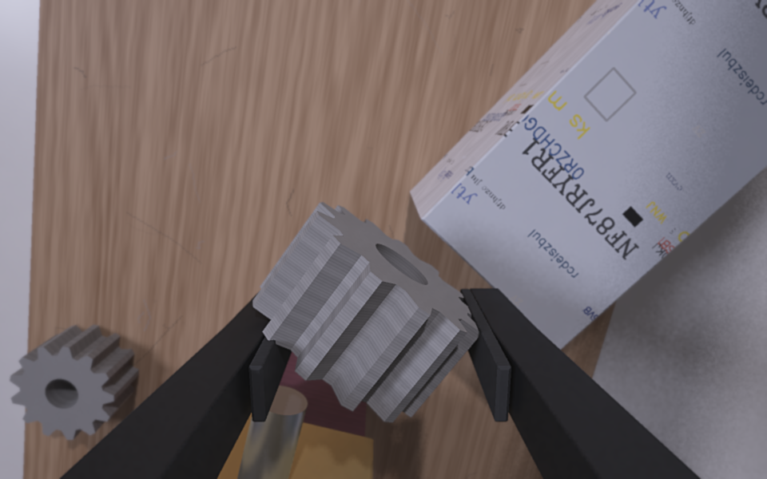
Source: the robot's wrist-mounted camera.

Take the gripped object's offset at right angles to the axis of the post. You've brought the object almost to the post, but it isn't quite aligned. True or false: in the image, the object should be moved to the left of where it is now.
True

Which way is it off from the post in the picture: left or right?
Right

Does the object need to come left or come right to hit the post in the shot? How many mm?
Left, 9.1 mm

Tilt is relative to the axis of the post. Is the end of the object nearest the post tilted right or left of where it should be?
left

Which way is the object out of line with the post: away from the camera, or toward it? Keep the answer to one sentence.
It is out of line toward the camera.

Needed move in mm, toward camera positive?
-4.2 mm

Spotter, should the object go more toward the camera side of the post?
No
